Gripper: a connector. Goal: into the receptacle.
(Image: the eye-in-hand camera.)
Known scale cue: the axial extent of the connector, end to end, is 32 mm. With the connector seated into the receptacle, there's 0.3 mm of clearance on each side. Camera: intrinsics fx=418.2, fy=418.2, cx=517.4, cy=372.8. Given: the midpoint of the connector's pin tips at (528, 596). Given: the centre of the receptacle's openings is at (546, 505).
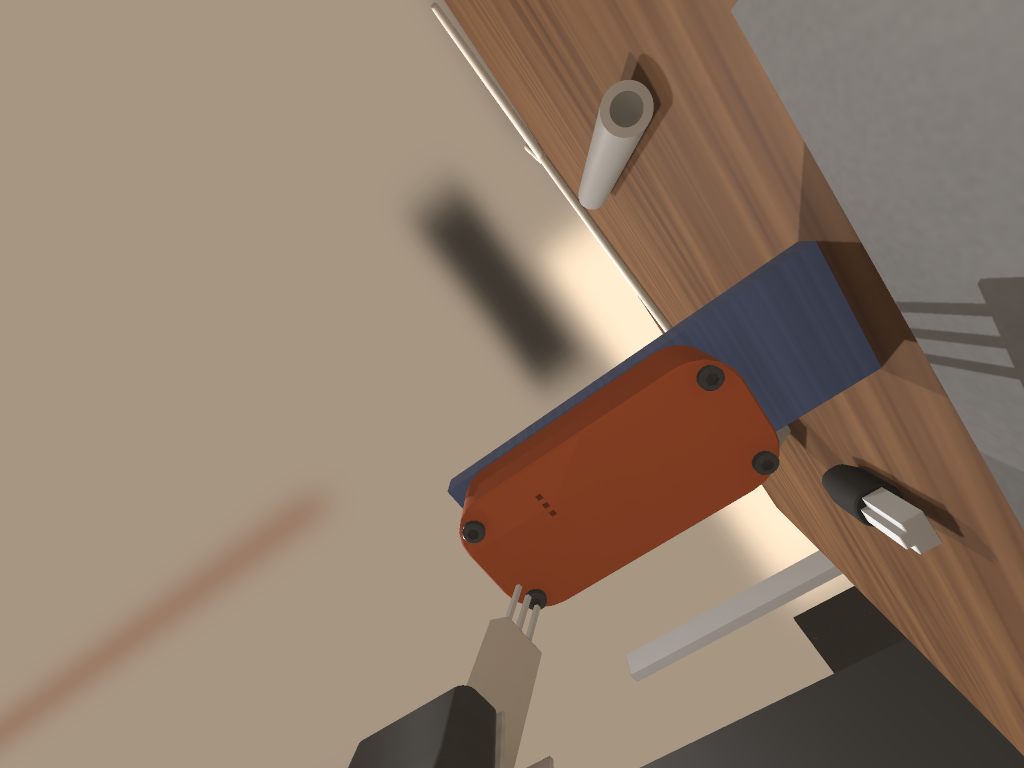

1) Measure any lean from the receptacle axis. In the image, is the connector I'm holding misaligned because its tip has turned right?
Yes
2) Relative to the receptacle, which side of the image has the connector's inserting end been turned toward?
Right
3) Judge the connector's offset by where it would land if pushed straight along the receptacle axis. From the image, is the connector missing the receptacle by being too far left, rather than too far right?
Yes
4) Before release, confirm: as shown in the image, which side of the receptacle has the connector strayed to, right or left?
Left
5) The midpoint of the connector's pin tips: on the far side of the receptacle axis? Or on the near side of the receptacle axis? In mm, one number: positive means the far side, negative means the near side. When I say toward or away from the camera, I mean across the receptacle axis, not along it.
0
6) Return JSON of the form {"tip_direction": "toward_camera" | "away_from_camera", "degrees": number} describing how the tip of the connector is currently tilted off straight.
{"tip_direction": "toward_camera", "degrees": 11}
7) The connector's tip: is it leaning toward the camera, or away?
toward
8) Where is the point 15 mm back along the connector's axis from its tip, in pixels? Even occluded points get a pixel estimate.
(497, 697)
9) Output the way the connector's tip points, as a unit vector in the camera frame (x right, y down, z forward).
[0.30, -0.46, 0.83]
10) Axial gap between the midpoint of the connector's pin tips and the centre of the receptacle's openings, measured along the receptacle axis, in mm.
25 mm
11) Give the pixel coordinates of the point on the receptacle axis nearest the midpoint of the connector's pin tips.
(555, 594)
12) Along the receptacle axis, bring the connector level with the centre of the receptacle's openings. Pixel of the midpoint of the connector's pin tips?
(525, 507)
